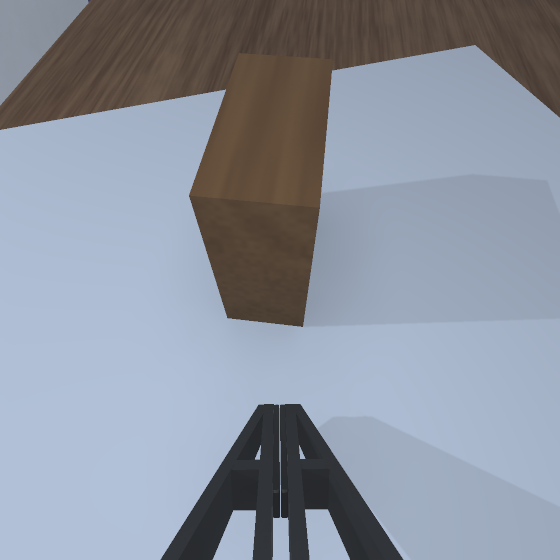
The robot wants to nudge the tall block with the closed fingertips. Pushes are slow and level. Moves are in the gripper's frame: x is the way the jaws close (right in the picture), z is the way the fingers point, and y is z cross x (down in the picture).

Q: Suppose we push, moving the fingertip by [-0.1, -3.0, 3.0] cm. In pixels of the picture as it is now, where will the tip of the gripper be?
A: [276, 296]

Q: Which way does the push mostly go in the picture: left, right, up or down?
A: up

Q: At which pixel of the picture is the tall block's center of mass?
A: [274, 203]

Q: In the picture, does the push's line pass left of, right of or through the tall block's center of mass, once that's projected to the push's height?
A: Through it

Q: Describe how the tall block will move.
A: It slides along with almost no turn.

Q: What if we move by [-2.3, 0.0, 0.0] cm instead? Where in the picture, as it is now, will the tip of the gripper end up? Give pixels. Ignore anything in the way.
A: [206, 416]

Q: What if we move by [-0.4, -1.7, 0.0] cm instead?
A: [265, 364]
